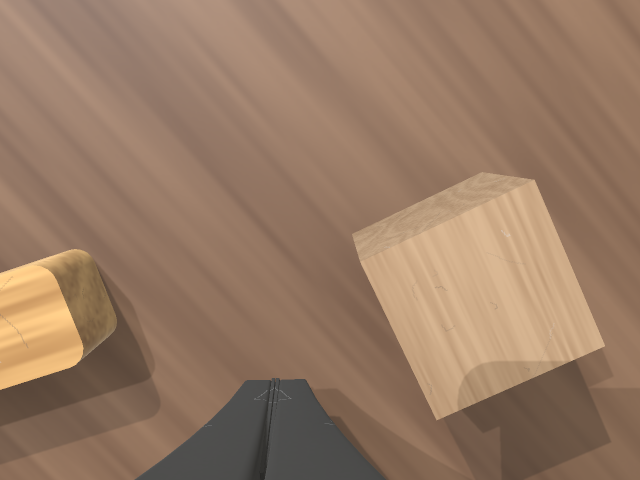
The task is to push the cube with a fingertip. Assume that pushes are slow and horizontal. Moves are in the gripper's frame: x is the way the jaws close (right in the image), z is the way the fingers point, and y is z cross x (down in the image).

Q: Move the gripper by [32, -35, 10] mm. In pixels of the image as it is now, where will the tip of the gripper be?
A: [425, 231]

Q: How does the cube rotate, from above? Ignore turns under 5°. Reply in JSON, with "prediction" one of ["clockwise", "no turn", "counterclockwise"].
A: {"prediction": "clockwise"}
